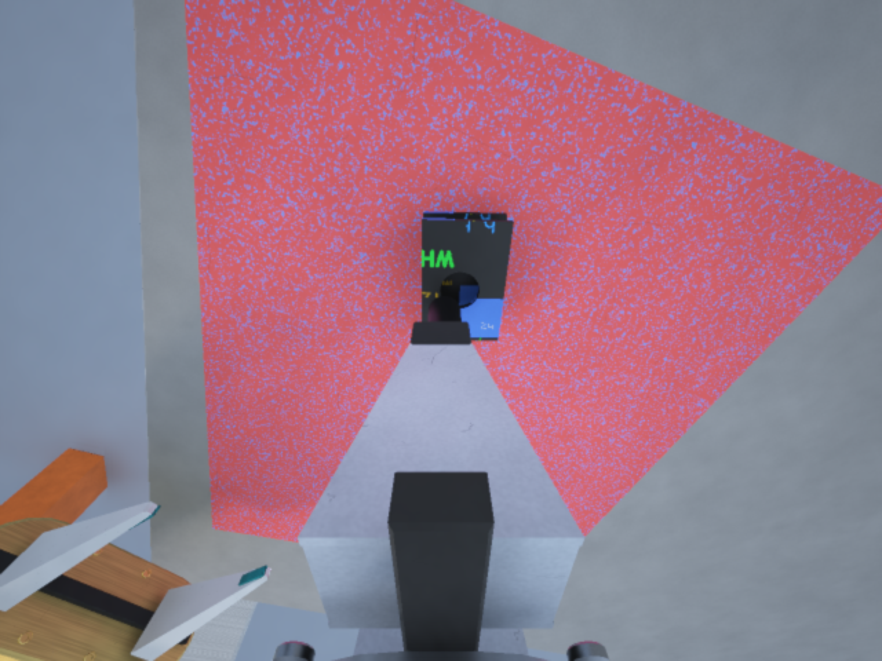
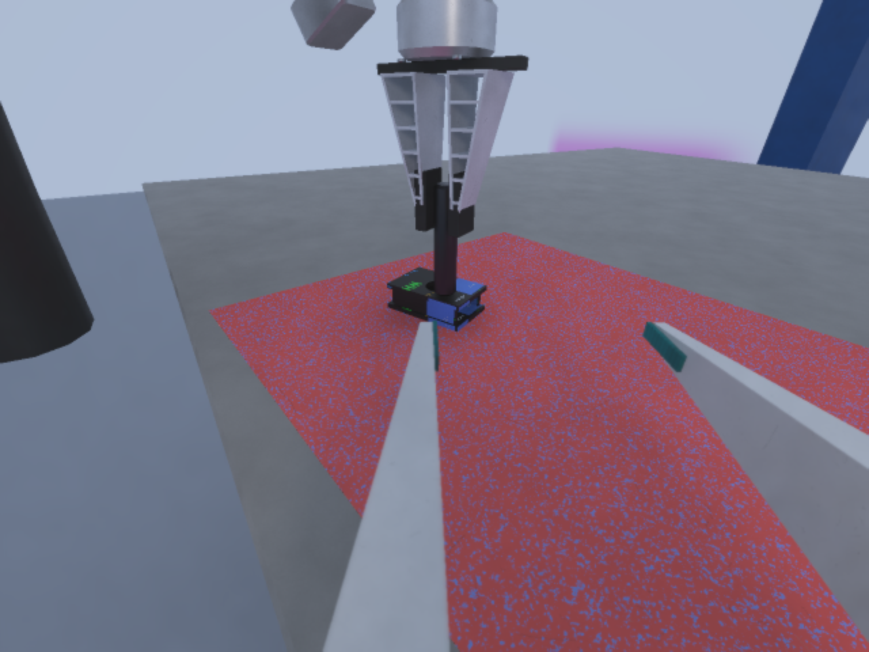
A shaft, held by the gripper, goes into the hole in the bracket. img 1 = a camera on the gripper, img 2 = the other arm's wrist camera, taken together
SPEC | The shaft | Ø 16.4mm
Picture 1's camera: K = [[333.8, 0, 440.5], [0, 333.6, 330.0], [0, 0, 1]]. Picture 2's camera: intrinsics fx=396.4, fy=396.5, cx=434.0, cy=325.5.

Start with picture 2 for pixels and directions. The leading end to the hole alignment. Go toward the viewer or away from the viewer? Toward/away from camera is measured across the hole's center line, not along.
Away
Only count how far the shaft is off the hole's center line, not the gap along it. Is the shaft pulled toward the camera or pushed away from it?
pulled
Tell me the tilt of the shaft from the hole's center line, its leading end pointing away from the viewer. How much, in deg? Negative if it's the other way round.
-1
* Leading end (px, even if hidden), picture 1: [444, 309]
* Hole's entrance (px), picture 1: [459, 291]
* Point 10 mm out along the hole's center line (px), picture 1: [460, 299]
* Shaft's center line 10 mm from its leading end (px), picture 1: [444, 317]
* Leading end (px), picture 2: [444, 292]
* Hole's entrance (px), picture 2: [438, 286]
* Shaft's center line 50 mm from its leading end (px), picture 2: [445, 224]
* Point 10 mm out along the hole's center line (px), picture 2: [438, 273]
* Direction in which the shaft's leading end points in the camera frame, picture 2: [0.00, 0.87, 0.49]
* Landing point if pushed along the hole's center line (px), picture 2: [444, 293]
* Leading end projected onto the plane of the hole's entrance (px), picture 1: [444, 309]
